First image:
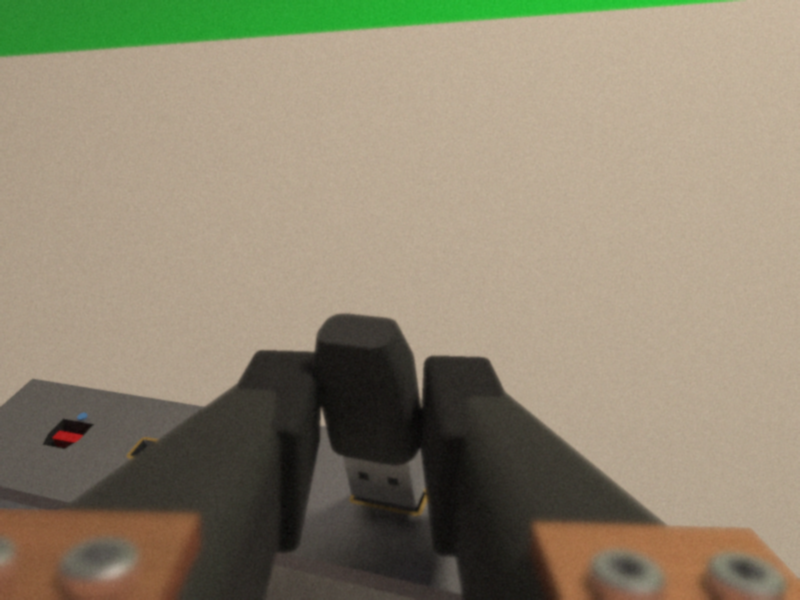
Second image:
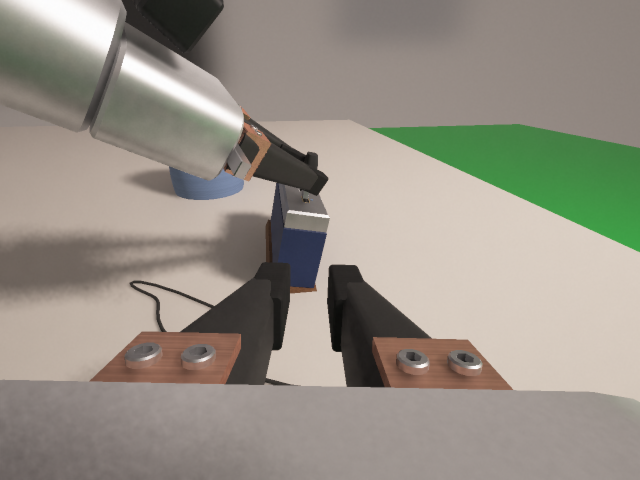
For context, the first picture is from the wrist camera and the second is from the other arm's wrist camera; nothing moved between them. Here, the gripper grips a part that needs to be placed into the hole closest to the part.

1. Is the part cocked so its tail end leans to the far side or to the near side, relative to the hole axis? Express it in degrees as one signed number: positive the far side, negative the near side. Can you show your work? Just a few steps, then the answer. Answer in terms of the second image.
If it were straight, the part would be seen about 71° from end-on
It's seen about 71° from end-on
Its tail end leans 71 - 71 = 0°
So: 0
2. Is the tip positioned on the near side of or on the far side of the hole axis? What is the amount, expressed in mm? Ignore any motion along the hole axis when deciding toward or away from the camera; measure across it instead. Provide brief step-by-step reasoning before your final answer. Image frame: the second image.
The second image: tip at (304, 196), hole at (305, 199)
The first image: tip at (387, 492), hole at (389, 496)
Let g be the gap along the axis, d the offset away from the second image's camera, and s the offset to the right in the second image
s ≈ -1.3 mm
In the second image it looks 2.3 mm out along the axis: 0.94 g + 0.33 d = 2.3
In the first image it looks -0.2 mm across the axis (right is positive): -0.78 d + 0.62 s = -0.2
Solving: g = 2.7 mm, d = -0.8 mm
So: near side, 0.8 mm
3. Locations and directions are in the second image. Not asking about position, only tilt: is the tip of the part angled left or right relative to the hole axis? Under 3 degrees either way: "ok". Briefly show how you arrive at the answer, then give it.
Tip at (304, 196)
30 mm back along its center line: (311, 159)
If it were straight, that would be at (311, 159)
The difference has a component of 0.0 px right
At about 1.31 px/mm, that's 0.0 / 1.31 = 0.0 mm
Its tail end leans asin(0.0 / 30) = 0° that way
So: ok
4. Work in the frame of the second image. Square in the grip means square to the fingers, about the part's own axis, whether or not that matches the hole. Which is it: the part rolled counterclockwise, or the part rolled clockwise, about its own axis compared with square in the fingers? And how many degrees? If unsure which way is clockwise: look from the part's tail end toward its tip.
clockwise, 20 degrees
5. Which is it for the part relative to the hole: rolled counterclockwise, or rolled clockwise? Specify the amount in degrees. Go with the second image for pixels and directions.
0 degrees
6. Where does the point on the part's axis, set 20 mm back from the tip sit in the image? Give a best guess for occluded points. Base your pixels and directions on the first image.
(371, 404)
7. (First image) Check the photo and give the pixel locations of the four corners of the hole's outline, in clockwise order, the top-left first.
(362, 480), (426, 492), (418, 513), (352, 500)
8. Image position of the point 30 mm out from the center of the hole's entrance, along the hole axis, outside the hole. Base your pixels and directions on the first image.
(364, 361)
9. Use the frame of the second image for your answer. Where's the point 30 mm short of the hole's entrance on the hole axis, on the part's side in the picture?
(312, 163)
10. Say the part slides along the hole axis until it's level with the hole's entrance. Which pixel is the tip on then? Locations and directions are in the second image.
(303, 199)
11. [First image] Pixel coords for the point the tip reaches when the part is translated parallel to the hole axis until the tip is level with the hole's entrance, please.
(389, 502)
